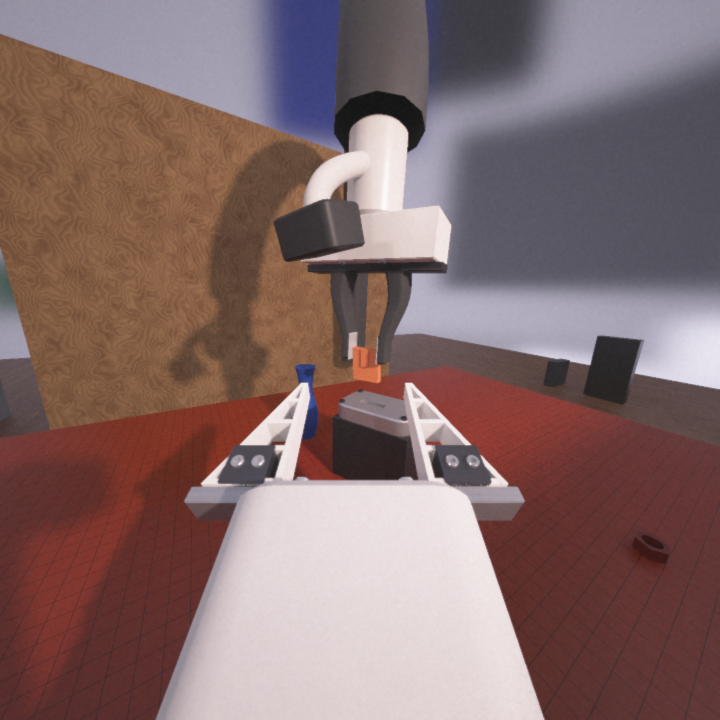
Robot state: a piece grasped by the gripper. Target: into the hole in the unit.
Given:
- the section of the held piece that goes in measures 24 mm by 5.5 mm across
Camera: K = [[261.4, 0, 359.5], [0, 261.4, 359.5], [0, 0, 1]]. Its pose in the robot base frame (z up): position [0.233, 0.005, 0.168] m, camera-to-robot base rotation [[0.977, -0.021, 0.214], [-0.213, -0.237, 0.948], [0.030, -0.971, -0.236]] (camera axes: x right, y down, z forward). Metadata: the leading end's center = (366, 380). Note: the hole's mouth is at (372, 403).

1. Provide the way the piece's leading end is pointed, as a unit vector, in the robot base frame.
[0.03, 0.02, -1.00]

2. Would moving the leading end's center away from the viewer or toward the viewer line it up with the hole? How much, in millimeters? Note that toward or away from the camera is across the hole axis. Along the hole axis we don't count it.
Can't tell exactly from this view: probably between 7 mm toward and 3 mm away. I'd look again from closer, or from another side.
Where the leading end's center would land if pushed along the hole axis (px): (365, 403)
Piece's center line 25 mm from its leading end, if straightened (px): (367, 352)
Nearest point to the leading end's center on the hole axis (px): (373, 380)

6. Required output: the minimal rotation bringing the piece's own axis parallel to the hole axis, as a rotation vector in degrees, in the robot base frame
[-1, 2, 0]
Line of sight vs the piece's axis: 70°
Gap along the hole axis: 22 mm

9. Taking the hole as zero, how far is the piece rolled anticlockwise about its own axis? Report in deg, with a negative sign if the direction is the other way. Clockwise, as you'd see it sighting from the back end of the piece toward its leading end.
4

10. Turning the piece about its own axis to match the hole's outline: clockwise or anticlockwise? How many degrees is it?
Clockwise, 4°

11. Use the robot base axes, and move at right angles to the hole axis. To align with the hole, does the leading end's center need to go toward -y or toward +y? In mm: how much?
-y, 2 mm
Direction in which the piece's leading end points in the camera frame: [0.00, 0.97, 0.26]

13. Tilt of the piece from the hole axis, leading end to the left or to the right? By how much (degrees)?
Right, 1°

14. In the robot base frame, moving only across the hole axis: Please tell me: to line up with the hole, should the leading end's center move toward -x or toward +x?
+x
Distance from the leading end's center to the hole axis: 6 mm
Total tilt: 2°
